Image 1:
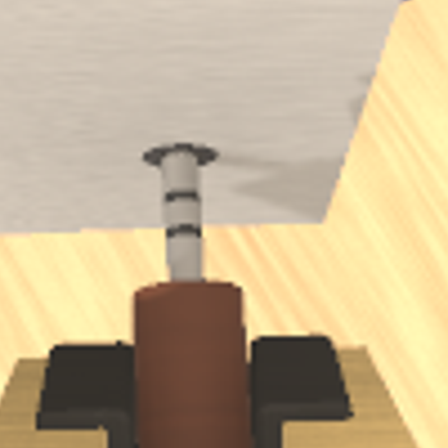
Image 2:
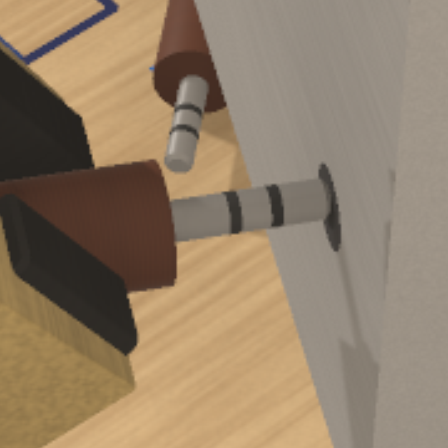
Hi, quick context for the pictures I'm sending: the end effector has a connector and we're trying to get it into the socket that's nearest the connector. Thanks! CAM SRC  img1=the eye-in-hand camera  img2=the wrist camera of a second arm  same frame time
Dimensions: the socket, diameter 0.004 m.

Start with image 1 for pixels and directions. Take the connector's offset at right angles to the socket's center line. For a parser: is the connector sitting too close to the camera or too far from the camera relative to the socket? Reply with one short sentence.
It is too close to the camera.
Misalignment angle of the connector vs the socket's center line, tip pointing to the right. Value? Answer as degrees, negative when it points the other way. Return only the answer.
-1
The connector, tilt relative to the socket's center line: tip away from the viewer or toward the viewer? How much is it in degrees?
away, 3°
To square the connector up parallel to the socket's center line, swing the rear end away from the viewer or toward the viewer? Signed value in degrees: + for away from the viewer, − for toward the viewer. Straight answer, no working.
3
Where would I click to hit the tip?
(179, 154)
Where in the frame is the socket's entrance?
(180, 156)
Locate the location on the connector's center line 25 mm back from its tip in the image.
(193, 410)
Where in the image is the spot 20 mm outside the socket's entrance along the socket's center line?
(187, 359)
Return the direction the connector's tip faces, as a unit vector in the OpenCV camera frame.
[-0.05, -0.98, 0.18]
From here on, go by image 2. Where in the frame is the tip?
(327, 198)
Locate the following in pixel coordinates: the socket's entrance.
(329, 207)
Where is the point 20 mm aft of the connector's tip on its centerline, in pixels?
(90, 233)
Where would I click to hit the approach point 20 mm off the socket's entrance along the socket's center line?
(93, 248)
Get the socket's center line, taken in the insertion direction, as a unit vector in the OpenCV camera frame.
[0.98, -0.18, 0.09]
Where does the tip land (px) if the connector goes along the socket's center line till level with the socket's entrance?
(330, 197)
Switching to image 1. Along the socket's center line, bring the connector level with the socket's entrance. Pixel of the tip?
(179, 152)
